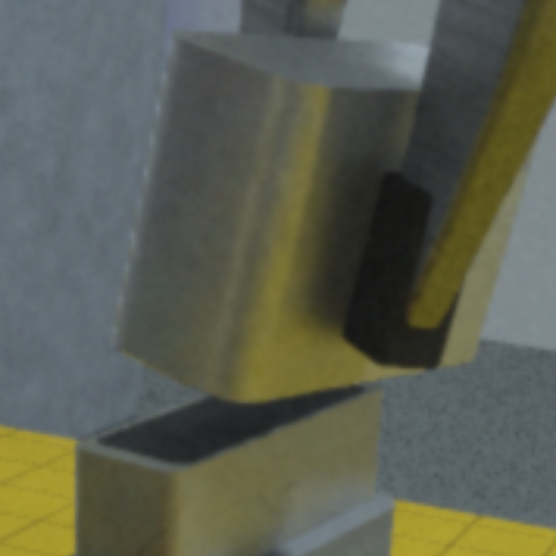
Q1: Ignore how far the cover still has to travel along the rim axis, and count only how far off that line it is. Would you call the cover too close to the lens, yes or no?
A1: No

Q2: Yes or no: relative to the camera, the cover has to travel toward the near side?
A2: Yes

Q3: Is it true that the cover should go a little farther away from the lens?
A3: No

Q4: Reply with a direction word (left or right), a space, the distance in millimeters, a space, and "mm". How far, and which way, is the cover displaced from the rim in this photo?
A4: right 6.8 mm

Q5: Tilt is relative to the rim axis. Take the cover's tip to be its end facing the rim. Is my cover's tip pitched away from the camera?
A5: Yes.

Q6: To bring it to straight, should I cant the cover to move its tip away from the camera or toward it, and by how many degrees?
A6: Tip toward the camera, 2°

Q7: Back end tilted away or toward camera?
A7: toward

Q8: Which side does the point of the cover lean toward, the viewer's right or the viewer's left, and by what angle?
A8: The viewer's left, 10°

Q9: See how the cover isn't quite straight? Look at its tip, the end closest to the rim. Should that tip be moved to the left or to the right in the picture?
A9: Right
